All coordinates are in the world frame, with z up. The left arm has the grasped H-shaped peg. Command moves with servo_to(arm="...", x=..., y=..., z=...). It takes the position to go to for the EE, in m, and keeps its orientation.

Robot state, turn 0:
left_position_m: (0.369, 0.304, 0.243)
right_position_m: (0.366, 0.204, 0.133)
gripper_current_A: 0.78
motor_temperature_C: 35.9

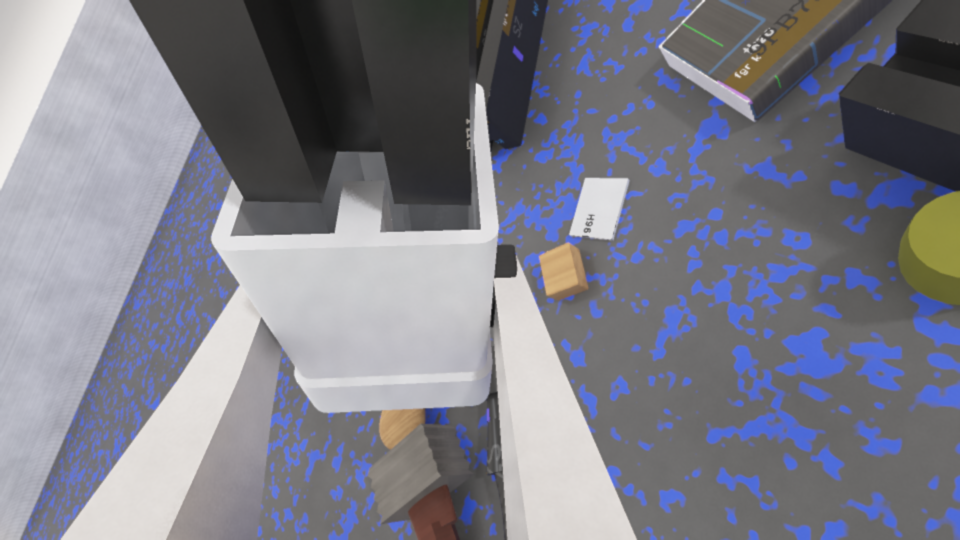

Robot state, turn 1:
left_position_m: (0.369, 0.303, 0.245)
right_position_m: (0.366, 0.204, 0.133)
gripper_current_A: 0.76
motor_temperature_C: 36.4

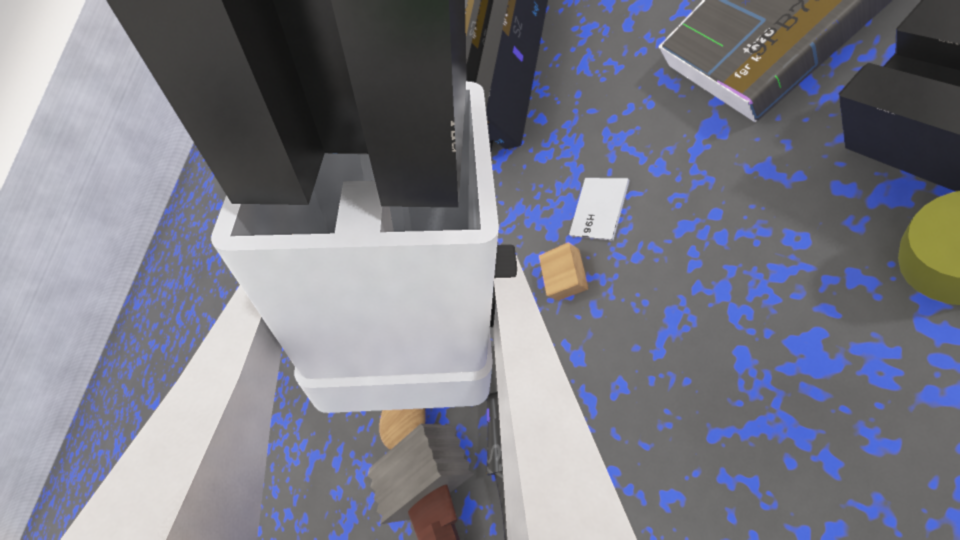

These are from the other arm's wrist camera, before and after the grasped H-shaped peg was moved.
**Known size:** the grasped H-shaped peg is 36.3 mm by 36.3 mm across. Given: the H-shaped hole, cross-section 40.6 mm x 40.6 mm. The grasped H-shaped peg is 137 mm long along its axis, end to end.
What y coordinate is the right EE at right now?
0.204
